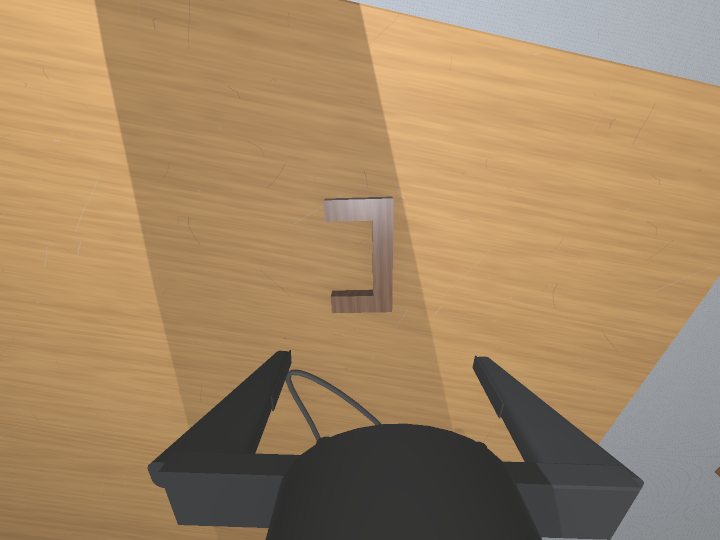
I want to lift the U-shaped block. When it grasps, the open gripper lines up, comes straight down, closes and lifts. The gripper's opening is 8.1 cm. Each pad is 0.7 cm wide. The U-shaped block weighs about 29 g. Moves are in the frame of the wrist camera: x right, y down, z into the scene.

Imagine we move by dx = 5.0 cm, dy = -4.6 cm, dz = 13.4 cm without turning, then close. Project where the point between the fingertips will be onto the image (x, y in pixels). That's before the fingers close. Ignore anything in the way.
(423, 262)

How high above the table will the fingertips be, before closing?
0.8 cm

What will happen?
A finger hits the U-shaped block on the way in.

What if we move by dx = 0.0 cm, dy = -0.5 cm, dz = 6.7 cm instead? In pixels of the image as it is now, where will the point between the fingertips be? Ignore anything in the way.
(374, 319)

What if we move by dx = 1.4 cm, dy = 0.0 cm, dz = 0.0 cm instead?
(413, 358)

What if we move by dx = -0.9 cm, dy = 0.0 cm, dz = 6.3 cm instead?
(361, 328)
